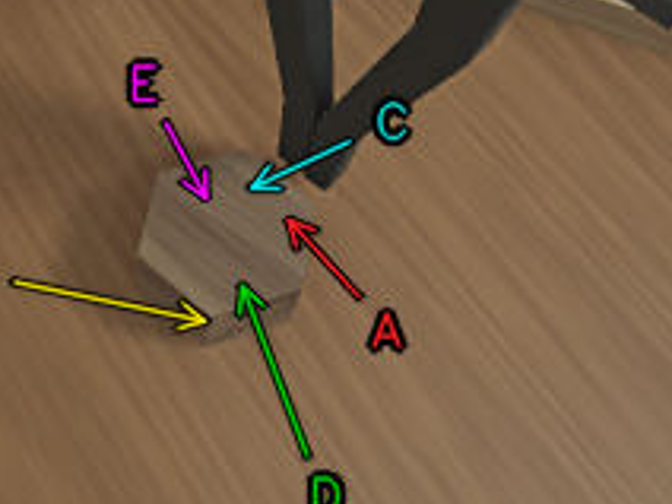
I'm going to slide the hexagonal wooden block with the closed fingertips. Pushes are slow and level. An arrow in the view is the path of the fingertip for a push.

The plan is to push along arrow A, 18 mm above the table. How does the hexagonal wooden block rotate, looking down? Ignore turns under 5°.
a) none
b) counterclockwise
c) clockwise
b
